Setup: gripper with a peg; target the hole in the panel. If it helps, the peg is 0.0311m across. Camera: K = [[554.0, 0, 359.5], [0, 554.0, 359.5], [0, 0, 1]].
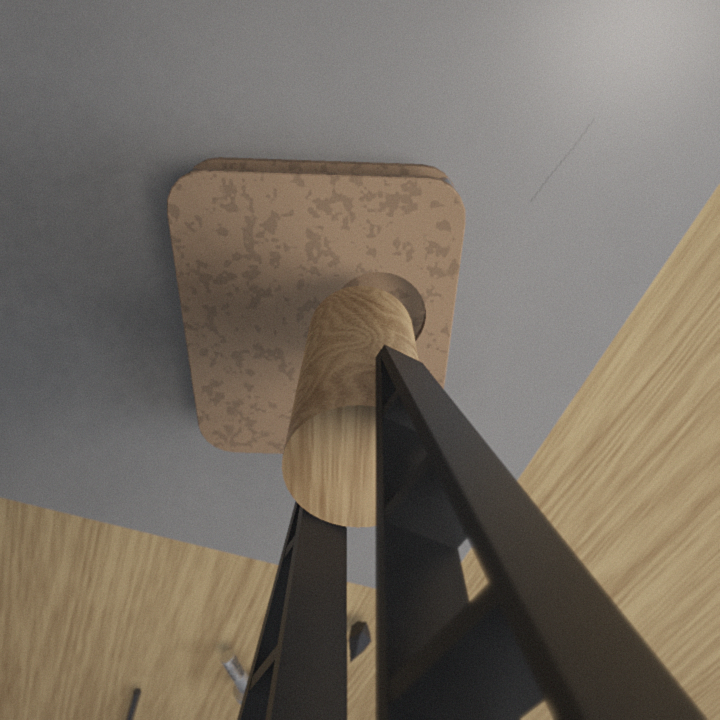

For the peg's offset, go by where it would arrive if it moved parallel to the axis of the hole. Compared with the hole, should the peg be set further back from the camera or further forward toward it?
Further back
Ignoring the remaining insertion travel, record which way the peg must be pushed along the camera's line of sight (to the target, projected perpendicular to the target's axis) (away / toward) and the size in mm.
Away, 3 mm
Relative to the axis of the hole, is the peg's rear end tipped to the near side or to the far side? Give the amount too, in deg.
Near side, 2°
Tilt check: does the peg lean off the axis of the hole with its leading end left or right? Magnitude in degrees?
0°
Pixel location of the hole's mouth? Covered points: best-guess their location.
[378, 316]
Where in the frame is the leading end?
[360, 334]
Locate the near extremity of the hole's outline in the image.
[377, 272]
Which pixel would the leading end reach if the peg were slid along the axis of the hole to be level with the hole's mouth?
[361, 309]
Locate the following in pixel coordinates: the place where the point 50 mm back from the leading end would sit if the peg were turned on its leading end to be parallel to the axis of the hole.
[359, 441]
